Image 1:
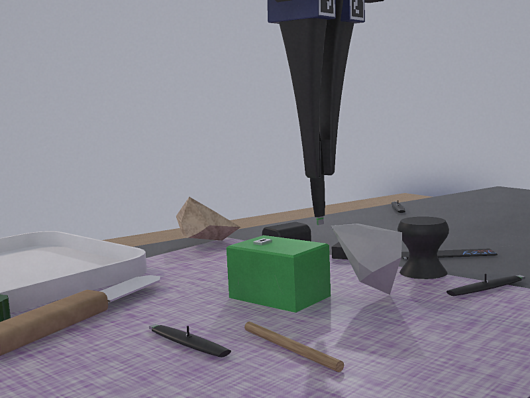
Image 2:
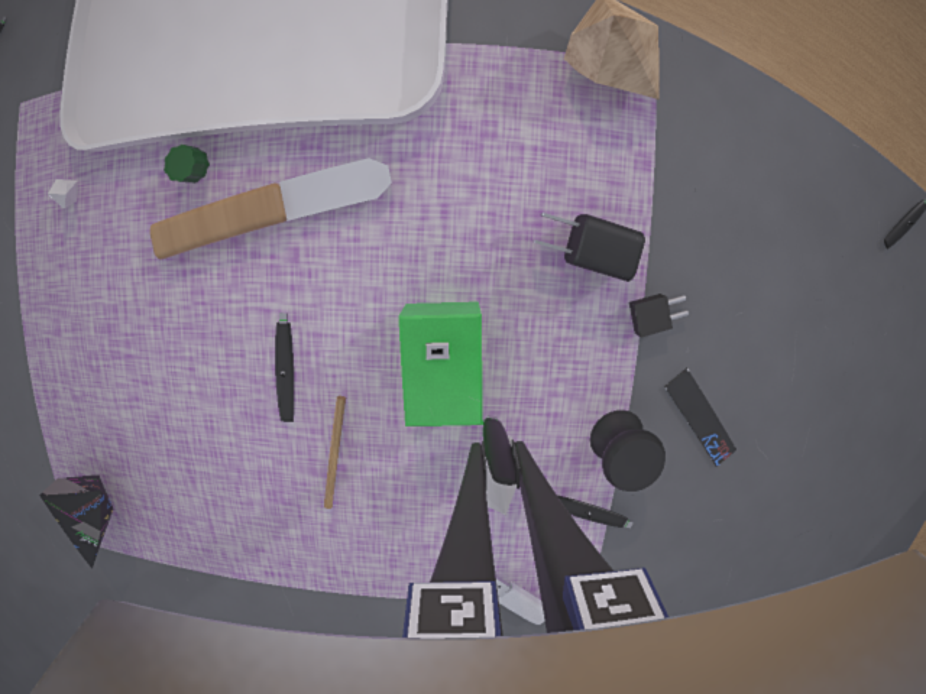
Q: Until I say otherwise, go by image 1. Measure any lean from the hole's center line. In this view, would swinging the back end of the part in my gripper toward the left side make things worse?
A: Yes
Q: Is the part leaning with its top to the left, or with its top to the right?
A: Top to the left
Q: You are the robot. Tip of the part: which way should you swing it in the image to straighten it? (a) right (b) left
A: b
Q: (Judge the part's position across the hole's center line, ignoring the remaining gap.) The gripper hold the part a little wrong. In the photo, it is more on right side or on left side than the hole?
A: Right side
